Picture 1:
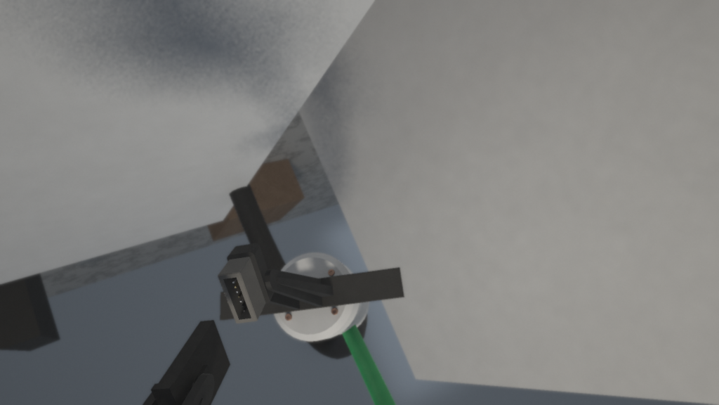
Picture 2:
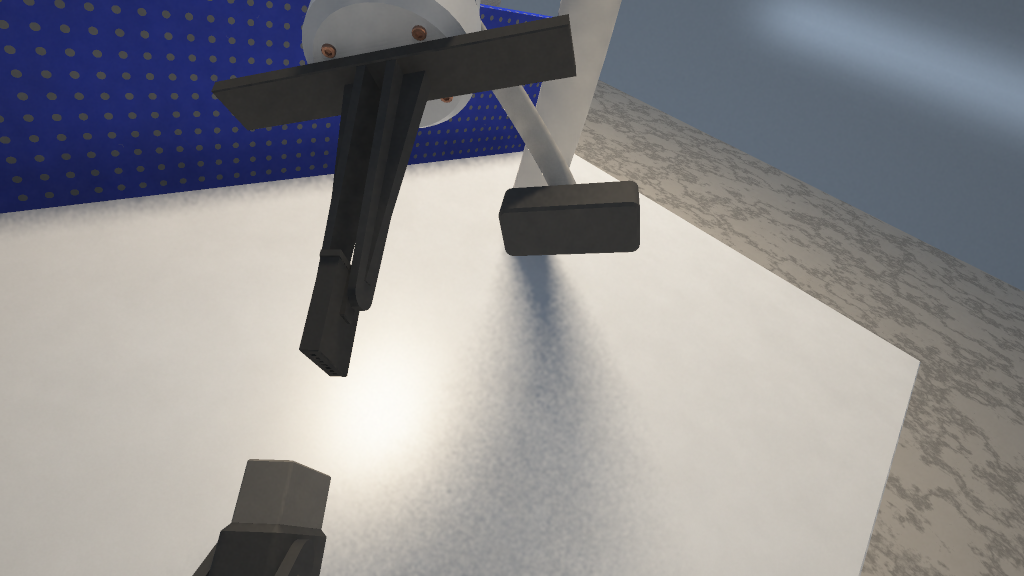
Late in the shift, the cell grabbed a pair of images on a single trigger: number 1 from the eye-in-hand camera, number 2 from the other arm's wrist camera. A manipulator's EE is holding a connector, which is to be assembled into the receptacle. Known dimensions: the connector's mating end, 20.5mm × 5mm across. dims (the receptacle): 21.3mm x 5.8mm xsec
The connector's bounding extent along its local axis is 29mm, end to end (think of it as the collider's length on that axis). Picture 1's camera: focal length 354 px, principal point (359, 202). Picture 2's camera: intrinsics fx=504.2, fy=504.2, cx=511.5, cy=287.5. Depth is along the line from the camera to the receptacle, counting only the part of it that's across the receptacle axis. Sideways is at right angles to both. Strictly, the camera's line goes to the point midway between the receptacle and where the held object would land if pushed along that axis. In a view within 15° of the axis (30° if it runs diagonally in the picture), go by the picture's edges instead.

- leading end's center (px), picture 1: (216, 342)
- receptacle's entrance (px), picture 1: (237, 299)
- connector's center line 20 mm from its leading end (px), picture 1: (188, 391)
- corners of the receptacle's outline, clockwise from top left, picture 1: (223, 279), (236, 277), (251, 318), (239, 319)
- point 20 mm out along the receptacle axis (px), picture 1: (218, 332)
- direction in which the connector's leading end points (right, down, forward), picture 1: [0.05, -0.37, 0.93]
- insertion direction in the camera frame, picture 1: [0.05, -0.37, 0.93]
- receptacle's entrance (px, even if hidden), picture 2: (293, 468)
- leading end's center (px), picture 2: (324, 364)
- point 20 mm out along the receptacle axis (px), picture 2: (311, 385)
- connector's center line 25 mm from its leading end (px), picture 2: (342, 280)
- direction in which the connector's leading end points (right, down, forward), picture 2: [-0.03, 0.88, -0.46]
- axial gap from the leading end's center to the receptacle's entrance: 26 mm
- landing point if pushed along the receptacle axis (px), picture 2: (302, 468)
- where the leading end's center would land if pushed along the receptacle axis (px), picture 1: (241, 298)

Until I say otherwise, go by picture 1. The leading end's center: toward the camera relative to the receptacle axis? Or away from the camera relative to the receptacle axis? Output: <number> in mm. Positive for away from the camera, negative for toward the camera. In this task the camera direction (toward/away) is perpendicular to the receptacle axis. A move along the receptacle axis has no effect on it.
-2

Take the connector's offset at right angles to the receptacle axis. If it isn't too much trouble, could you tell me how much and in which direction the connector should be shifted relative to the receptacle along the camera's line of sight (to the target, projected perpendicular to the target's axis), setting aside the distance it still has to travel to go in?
2 mm away from the camera

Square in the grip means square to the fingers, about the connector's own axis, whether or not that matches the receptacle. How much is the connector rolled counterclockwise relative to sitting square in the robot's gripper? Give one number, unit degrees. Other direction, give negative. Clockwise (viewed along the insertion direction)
10.2

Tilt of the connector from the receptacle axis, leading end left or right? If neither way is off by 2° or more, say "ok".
ok
